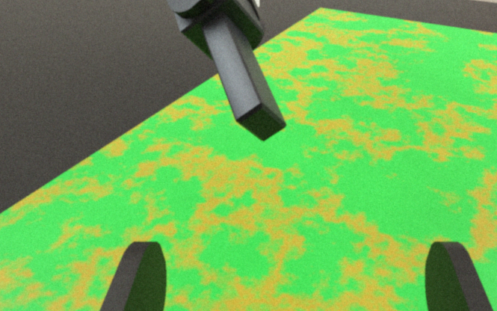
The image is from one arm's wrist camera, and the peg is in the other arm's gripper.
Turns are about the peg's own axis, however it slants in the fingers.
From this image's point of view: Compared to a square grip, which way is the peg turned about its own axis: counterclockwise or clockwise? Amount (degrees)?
clockwise, 4 degrees

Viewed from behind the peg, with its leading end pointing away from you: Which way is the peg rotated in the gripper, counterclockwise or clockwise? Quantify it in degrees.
counterclockwise, 4 degrees

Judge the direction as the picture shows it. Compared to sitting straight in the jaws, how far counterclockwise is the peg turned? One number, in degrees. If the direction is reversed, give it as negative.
-4

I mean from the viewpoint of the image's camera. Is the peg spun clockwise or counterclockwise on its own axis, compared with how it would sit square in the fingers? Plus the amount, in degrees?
clockwise, 4 degrees
